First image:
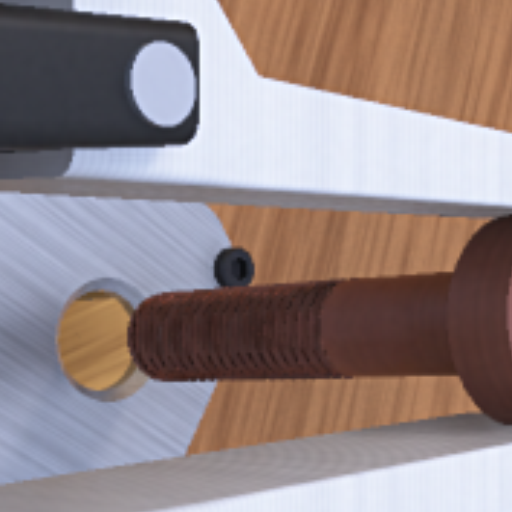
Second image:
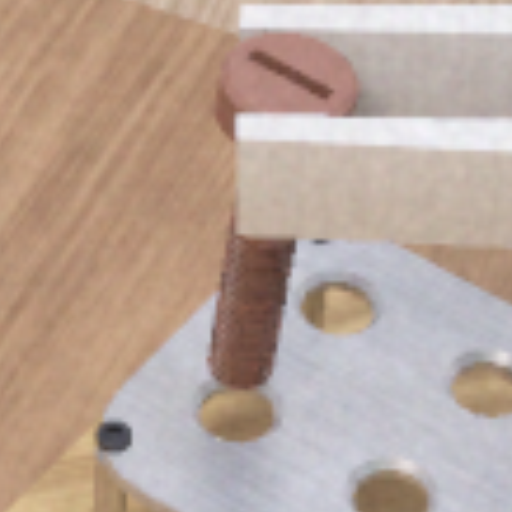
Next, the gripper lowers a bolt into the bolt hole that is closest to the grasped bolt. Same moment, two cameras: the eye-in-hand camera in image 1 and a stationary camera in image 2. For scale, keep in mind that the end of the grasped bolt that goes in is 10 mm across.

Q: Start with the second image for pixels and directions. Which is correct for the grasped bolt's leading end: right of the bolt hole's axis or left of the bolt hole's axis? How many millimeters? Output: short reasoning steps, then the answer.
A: Tip at [239, 367], bolt hole at [237, 407]
Gap along the axis ≈ 8.7 mm
Pushed straight in, it lands at [235, 407]
Its miss has a component of 1.8 px left
Scale that way ≈ 6.68 px/mm
Offset = 1.8 / 6.68 = 0.3 mm
Final answer: left, 0.3 mm
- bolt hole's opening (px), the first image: [109, 339]
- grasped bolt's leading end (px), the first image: [163, 337]
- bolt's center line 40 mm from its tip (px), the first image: [428, 324]
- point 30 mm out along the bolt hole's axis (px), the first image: [299, 329]
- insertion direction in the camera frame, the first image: [-0.84, 0.06, 0.54]
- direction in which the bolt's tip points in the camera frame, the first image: [-0.81, 0.06, 0.58]
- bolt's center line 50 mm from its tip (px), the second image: [282, 121]
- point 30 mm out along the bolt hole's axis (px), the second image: [251, 267]
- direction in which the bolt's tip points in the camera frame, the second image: [-0.15, 0.68, 0.72]
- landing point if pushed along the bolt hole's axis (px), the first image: [111, 339]

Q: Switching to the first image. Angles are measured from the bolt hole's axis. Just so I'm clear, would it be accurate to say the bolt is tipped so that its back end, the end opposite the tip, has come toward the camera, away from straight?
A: Yes

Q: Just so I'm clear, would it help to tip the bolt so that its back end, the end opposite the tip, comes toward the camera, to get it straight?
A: No
